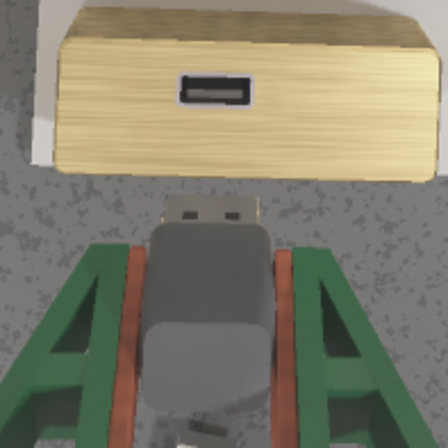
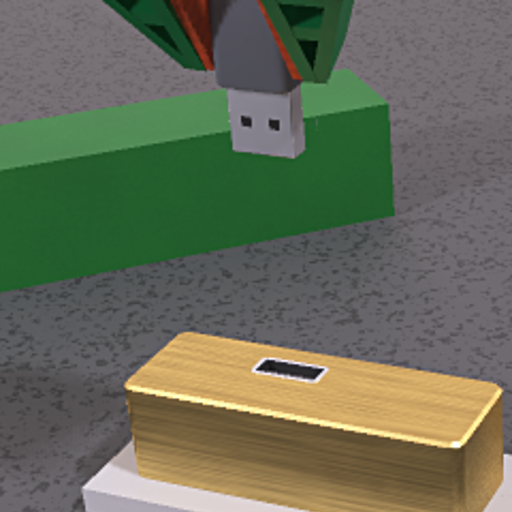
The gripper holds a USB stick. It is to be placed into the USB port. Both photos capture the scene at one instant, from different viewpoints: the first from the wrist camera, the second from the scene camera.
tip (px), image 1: x=211, y=211
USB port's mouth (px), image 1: x=215, y=90
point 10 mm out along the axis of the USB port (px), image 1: x=214, y=112
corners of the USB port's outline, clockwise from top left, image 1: x=180, y=75, x=250, y=77, x=249, y=105, x=179, y=103
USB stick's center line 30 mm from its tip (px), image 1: x=206, y=361
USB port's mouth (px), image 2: x=290, y=369
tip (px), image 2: x=269, y=150
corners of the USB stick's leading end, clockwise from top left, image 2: x=232, y=151, x=244, y=142, x=306, y=149, x=294, y=159
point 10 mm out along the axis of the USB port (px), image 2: x=285, y=321
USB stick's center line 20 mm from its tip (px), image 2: x=258, y=34
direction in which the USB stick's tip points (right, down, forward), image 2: [0.03, 0.83, 0.56]
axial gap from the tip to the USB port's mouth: 43 mm
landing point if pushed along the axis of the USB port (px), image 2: x=289, y=369
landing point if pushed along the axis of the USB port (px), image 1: x=215, y=90
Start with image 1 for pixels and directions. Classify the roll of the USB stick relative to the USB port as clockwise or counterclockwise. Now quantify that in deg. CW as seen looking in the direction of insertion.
0°
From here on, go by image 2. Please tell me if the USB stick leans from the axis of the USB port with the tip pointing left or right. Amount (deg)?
0°
